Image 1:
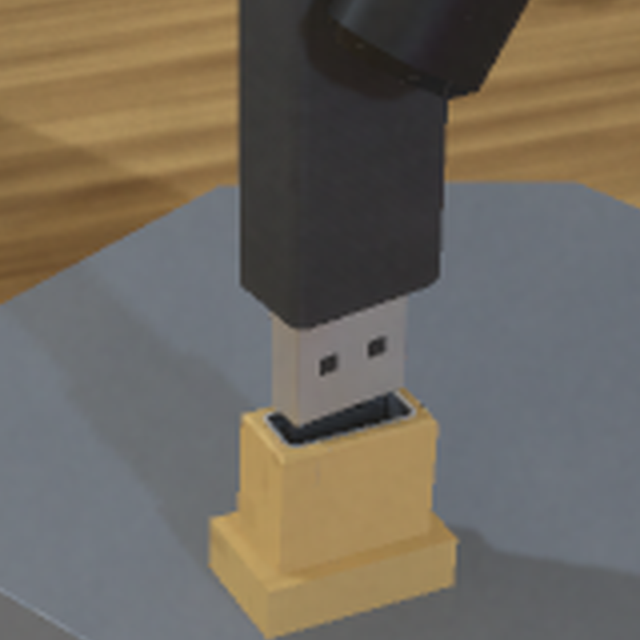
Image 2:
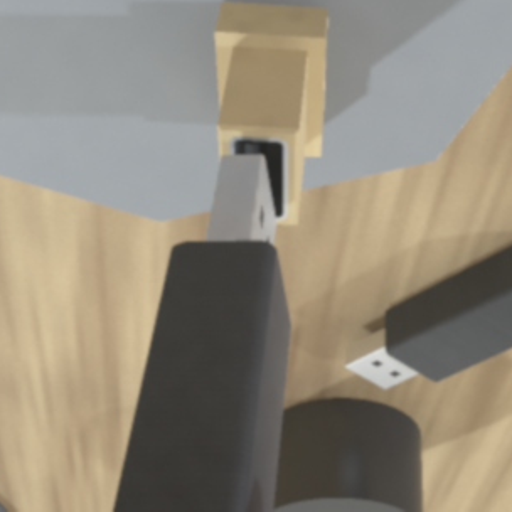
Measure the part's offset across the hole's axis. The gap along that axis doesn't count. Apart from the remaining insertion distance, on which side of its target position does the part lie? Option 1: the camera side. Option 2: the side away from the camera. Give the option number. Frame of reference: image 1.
2
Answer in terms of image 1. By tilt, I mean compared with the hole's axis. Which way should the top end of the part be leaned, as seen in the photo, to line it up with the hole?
Right
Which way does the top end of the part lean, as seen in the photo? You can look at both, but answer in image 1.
Left
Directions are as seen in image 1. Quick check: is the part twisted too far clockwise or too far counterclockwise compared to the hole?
counterclockwise
